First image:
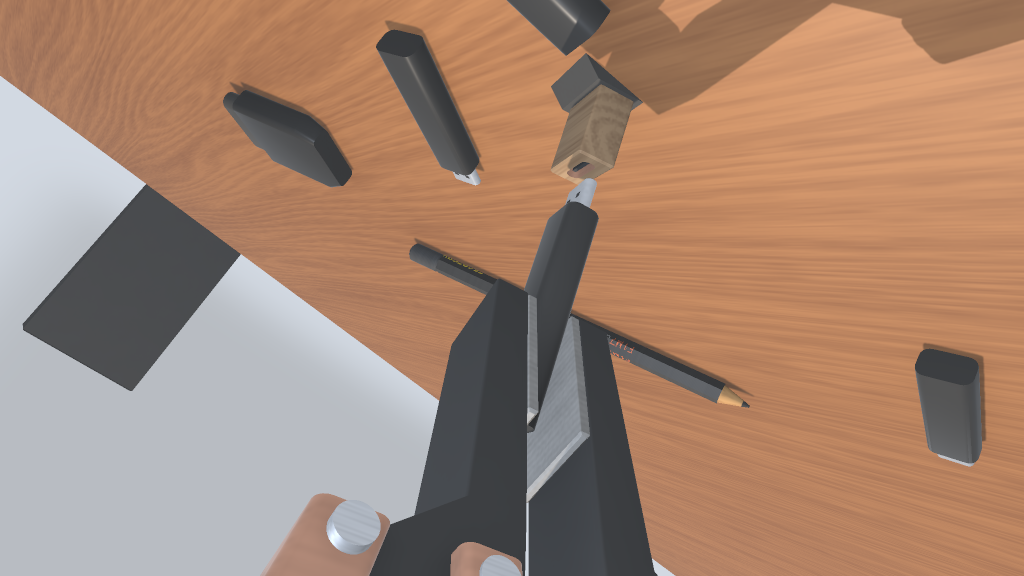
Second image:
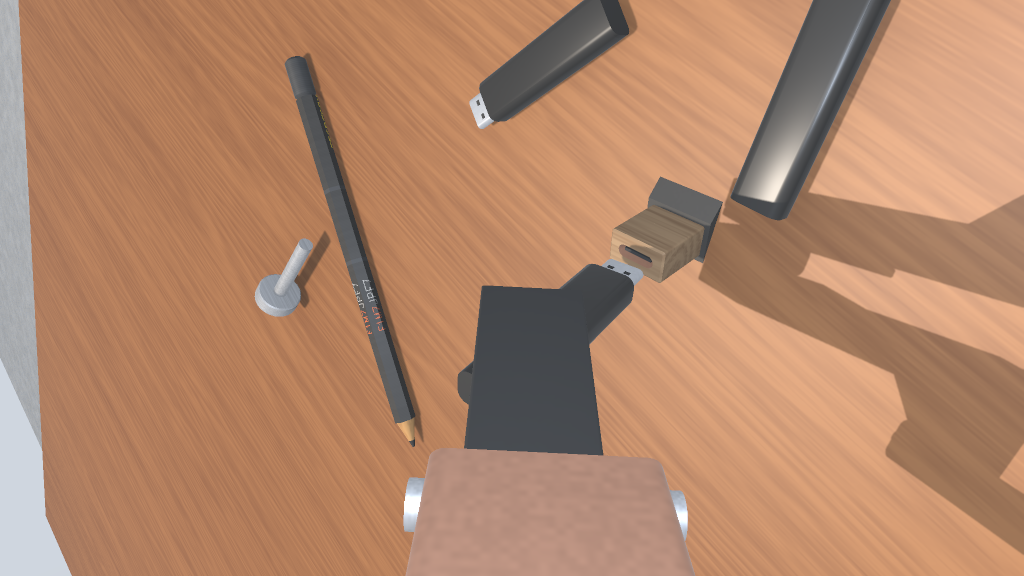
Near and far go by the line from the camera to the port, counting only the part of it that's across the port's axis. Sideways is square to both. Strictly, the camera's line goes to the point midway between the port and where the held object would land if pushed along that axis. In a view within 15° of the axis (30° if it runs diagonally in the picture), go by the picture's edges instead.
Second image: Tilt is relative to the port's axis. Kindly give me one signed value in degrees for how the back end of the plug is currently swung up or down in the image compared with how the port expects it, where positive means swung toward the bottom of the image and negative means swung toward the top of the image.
+5°
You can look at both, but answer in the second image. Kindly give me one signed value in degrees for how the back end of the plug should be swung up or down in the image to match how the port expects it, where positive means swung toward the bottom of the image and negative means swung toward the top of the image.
-5°
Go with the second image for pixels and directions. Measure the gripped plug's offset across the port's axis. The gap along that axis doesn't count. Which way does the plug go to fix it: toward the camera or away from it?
Toward the camera, 1.3 mm.
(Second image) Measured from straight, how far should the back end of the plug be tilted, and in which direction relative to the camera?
10°, away from the camera
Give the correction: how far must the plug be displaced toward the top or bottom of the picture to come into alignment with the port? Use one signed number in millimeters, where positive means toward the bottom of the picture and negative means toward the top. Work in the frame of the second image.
-1.0 mm
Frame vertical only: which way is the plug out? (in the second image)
Toward the bottom
